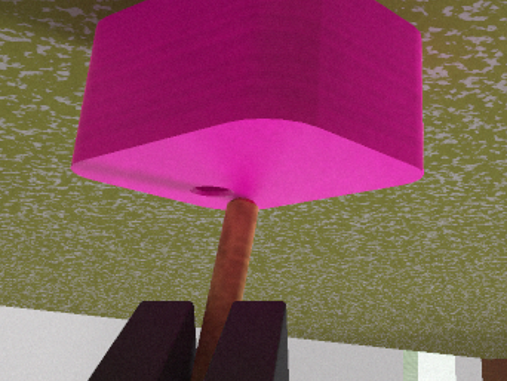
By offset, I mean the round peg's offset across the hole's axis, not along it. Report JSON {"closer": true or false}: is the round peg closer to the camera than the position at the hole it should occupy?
{"closer": false}

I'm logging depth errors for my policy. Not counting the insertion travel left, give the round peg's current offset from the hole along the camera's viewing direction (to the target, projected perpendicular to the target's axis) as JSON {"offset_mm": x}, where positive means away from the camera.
{"offset_mm": 4.2}

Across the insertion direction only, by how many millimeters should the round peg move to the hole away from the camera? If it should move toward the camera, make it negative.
-4.2 mm

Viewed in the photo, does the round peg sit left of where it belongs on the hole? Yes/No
No

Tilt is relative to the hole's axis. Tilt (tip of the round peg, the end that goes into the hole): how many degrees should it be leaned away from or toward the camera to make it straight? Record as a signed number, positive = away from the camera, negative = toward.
-8.2°

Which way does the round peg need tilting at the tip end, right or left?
Left

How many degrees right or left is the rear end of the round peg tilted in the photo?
6.1° left.
